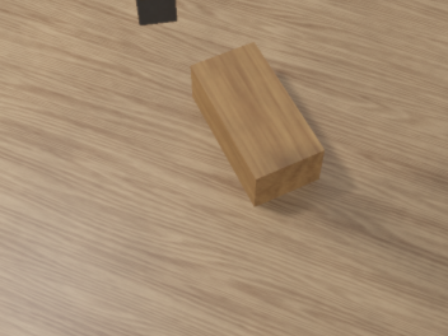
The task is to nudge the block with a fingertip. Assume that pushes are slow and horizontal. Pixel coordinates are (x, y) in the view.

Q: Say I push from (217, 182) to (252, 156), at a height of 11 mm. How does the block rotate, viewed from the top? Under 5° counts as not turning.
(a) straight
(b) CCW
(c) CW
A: b

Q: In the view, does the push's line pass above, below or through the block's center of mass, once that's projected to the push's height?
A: Below it
